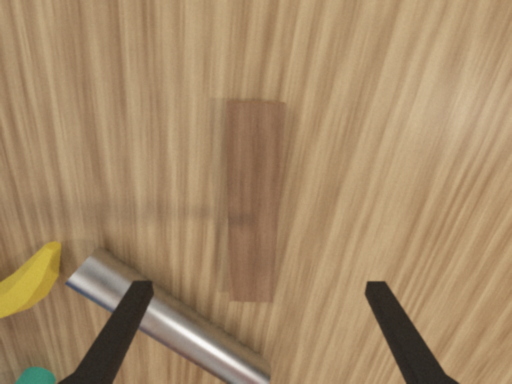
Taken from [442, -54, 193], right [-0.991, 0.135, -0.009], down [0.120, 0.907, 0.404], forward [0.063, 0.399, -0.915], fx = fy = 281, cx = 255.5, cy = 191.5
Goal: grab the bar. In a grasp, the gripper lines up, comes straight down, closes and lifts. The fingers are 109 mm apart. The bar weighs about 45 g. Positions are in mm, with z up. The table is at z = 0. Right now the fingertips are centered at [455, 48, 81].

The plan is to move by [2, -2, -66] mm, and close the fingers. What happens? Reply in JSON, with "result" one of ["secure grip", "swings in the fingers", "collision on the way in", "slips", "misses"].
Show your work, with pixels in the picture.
Open fingertips: [180, 221] and [330, 221]
Their height above the table: 15 mm
Way in: clear.
Between the pads: nothing. They close 3 mm short of it.
Answer: {"result": "misses"}

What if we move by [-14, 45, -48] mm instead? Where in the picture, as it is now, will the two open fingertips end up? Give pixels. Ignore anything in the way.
[210, 285] and [360, 286]

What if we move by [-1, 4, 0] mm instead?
[155, 293] and [366, 293]

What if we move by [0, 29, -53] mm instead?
[189, 266] and [339, 266]

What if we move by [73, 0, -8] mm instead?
[30, 290] and [226, 290]
